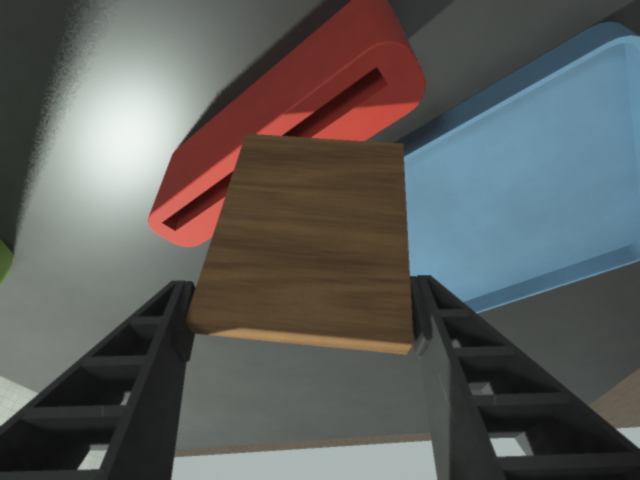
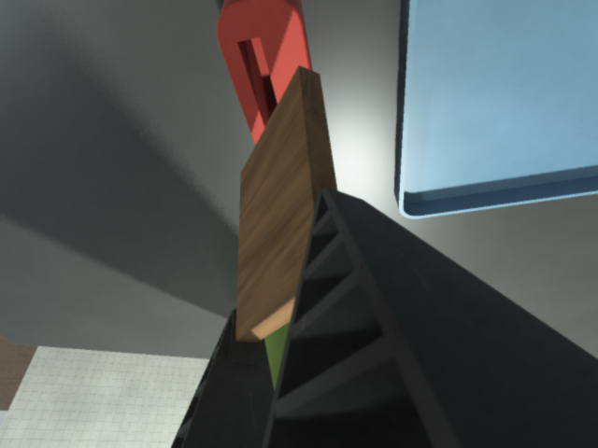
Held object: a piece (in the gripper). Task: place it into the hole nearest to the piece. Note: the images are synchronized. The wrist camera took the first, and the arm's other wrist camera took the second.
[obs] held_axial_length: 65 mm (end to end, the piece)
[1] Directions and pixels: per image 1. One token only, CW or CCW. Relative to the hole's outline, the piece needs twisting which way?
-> CCW
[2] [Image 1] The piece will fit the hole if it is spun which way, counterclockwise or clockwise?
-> counterclockwise
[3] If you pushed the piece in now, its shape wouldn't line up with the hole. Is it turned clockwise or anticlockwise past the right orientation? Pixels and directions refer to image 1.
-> It's turned clockwise past it.
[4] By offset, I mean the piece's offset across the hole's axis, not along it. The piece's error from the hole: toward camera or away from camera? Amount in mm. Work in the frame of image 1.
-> Away from camera, 1.7 mm.
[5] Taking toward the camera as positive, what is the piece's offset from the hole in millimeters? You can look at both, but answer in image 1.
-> -1.7 mm
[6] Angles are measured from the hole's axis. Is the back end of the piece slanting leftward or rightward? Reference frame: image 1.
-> It slants leftward.
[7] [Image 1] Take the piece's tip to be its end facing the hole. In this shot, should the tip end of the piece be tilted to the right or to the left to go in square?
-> It should be tilted to the left.
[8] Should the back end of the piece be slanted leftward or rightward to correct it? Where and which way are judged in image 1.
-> It should be slanted rightward.
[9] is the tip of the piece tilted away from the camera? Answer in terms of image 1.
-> no
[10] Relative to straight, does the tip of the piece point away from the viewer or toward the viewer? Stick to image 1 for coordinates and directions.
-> toward
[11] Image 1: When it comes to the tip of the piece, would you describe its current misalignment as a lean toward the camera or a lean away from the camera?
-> Toward
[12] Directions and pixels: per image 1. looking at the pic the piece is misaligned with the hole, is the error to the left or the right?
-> to the right
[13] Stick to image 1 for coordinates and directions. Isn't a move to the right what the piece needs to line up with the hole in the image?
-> No
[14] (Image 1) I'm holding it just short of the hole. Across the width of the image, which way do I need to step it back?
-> To the left.
